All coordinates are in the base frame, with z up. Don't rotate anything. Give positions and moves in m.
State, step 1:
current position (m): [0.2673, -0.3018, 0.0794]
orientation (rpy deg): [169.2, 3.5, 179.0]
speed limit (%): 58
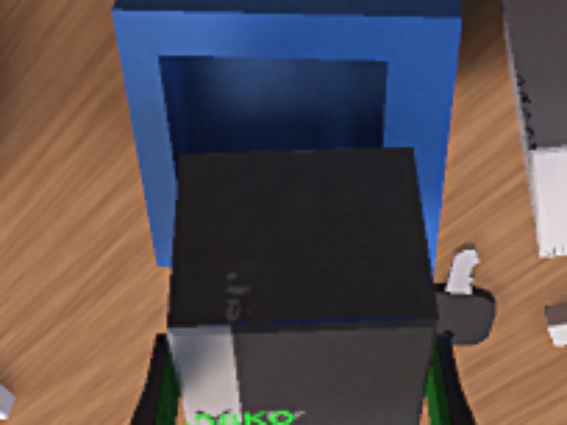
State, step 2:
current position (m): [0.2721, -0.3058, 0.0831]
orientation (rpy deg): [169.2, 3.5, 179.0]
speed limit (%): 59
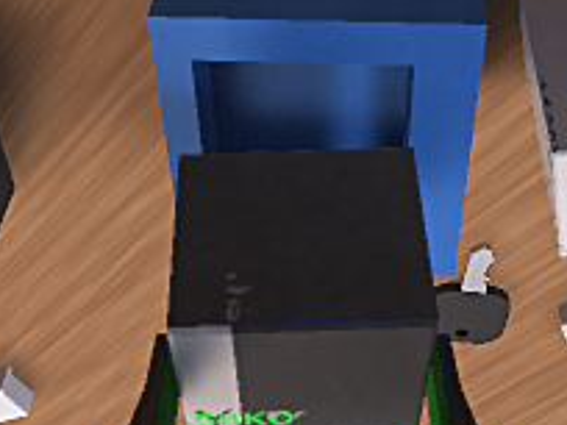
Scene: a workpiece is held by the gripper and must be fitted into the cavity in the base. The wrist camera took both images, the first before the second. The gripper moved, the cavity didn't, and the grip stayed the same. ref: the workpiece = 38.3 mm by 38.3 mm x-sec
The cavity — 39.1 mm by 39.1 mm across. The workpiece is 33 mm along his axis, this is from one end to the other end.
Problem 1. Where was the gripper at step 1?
[0.2673, -0.3018, 0.0794]

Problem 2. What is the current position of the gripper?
[0.2721, -0.3058, 0.0831]

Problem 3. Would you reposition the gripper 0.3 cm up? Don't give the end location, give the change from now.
[0.0000, 0.0000, 0.0030]
